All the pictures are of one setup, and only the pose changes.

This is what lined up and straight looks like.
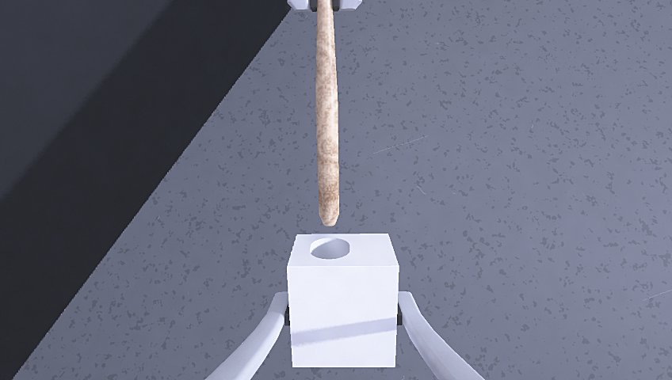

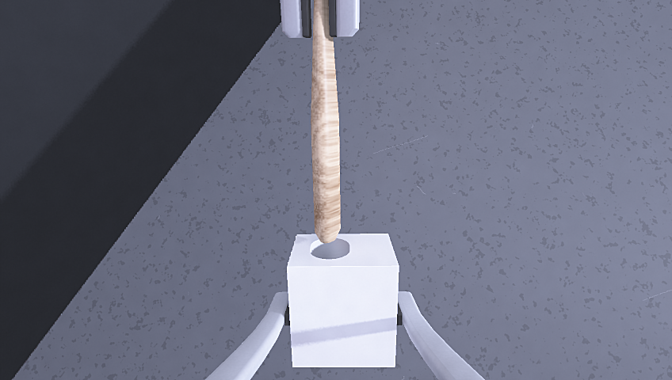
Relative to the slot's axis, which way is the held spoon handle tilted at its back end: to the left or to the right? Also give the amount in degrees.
left, 0.1°
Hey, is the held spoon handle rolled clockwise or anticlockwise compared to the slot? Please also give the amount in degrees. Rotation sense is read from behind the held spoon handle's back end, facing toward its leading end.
clockwise, 40.5°
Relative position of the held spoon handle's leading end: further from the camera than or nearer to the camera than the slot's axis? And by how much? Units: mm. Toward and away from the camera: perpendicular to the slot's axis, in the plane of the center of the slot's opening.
further, 2 mm
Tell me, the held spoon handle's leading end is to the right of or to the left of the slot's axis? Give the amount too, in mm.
left, 1 mm
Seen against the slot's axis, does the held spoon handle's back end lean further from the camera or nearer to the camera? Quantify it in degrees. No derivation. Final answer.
further, 0.1°
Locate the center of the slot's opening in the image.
(329, 247)
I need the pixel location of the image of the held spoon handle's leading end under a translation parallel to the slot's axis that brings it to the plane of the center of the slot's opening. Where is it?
(328, 245)
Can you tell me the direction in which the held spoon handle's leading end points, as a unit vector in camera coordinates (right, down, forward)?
[0.02, 0.96, 0.27]

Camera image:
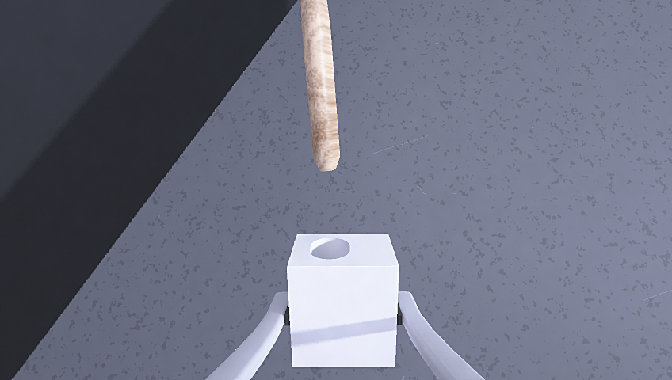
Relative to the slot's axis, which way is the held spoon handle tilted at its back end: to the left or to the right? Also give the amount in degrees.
left, 3.5°
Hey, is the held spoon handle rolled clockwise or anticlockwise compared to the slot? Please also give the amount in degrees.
clockwise, 23.9°
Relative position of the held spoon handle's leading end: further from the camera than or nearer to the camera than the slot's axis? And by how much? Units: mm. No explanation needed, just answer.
nearer, 6 mm
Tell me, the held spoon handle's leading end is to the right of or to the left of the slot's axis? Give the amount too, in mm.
0 mm
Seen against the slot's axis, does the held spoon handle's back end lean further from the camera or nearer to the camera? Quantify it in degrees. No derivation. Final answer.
further, 4.6°
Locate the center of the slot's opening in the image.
(329, 247)
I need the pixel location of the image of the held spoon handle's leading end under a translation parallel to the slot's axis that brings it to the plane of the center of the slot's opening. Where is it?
(329, 254)
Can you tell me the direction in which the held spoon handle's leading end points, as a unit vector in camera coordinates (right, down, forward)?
[0.08, 0.98, 0.19]

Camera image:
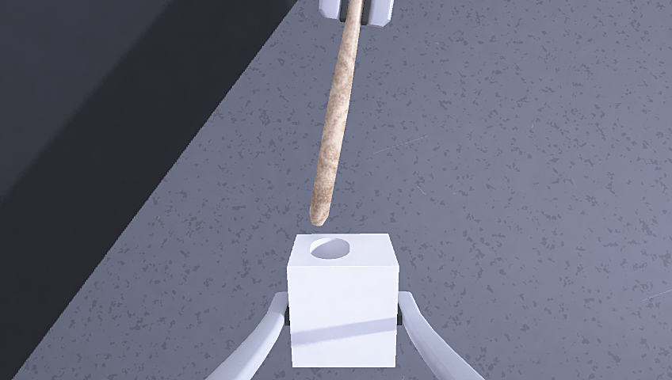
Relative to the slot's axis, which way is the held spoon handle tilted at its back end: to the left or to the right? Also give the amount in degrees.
right, 11.0°
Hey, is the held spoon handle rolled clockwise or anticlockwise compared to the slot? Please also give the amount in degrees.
0.0°
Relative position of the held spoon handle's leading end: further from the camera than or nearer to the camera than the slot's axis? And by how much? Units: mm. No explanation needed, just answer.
further, 5 mm
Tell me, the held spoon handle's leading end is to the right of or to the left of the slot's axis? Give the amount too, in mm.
left, 4 mm
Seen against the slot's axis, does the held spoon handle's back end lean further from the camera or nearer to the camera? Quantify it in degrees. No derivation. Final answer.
nearer, 2.7°
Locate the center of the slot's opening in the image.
(329, 247)
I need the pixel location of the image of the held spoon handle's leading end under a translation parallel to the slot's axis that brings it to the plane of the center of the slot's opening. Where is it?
(317, 242)
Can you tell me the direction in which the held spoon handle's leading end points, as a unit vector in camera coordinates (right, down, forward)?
[-0.18, 0.94, 0.30]

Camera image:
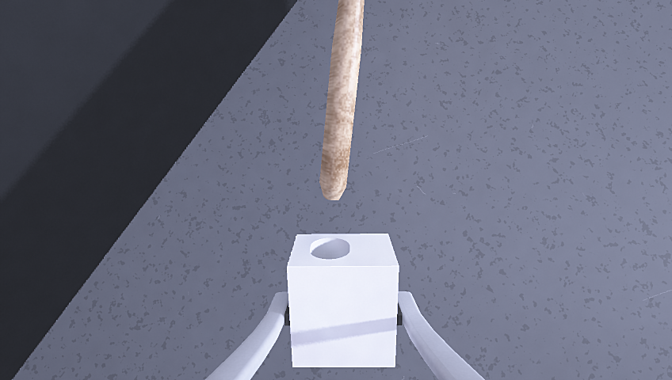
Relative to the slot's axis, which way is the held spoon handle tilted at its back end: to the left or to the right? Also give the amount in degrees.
right, 6.7°
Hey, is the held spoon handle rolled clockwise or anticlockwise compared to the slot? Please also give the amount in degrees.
anticlockwise, 17.6°
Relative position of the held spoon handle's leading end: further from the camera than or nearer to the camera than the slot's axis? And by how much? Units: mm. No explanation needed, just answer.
nearer, 15 mm
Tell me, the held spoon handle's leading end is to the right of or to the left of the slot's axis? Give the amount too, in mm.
right, 1 mm
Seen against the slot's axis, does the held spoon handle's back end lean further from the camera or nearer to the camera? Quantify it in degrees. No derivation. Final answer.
further, 3.5°
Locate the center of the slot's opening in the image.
(329, 247)
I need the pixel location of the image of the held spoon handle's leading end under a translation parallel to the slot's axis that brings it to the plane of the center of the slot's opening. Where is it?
(332, 268)
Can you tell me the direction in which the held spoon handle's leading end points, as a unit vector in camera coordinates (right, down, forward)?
[-0.10, 0.97, 0.21]

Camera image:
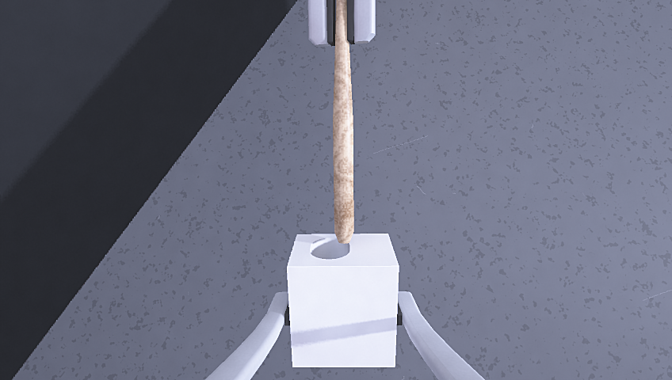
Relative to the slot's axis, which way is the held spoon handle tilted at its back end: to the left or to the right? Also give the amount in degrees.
right, 0.1°
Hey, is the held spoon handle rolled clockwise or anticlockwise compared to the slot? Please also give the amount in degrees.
anticlockwise, 1.0°
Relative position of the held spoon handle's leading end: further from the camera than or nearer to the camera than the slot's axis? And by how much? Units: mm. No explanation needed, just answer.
further, 2 mm
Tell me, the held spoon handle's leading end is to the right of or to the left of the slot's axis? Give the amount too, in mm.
right, 5 mm
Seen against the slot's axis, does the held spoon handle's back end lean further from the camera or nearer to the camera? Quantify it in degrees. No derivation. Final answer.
further, 6.5°
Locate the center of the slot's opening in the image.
(329, 247)
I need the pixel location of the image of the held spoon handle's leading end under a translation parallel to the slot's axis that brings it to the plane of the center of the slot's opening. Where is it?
(344, 245)
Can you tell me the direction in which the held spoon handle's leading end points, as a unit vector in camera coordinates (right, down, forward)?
[0.01, 0.99, 0.16]

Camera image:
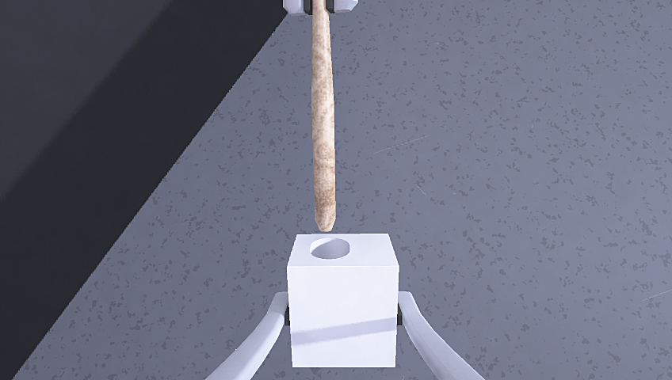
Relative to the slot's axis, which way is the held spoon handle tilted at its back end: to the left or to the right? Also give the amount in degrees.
0.0°
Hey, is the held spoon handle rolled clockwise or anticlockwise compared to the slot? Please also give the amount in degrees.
0.0°
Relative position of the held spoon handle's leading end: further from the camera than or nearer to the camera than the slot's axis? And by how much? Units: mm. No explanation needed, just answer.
nearer, 2 mm
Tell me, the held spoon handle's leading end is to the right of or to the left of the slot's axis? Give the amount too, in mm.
left, 1 mm
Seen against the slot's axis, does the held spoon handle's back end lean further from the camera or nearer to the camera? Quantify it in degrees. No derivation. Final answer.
nearer, 0.2°
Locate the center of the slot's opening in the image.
(329, 247)
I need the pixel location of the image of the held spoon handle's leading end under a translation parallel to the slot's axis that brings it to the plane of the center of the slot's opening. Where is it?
(326, 250)
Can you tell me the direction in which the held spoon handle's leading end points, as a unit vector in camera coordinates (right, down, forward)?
[0.01, 0.96, 0.28]

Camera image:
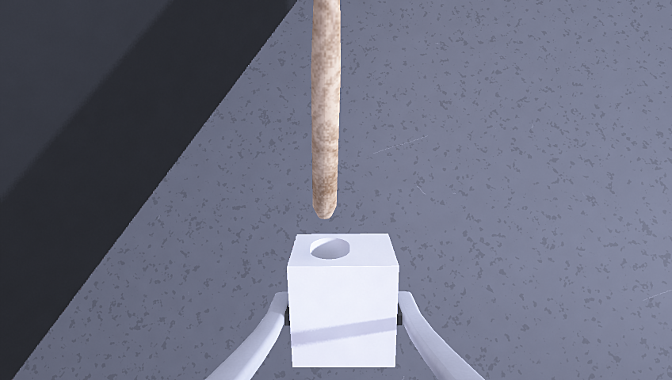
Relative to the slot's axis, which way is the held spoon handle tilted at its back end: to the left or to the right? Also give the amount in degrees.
right, 1.8°
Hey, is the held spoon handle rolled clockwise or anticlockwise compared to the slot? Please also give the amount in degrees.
clockwise, 0.3°
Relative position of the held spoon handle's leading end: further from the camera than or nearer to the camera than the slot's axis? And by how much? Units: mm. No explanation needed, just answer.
nearer, 16 mm
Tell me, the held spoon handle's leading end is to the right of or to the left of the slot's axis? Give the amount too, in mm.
left, 1 mm
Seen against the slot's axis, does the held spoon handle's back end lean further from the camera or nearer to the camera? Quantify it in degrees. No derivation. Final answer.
nearer, 15.1°
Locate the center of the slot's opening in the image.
(329, 247)
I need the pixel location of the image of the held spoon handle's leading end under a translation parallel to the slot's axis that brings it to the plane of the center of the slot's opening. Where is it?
(326, 270)
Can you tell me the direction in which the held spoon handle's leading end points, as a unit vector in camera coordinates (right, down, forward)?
[-0.03, 0.86, 0.51]
